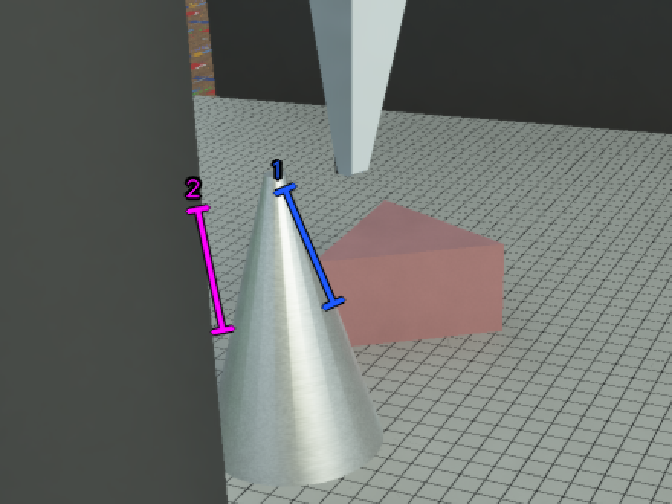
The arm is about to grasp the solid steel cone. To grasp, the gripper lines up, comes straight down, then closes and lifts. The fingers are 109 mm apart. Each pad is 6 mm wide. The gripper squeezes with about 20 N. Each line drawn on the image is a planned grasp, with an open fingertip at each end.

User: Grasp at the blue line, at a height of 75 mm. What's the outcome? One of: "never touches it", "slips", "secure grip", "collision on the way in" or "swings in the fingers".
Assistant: slips
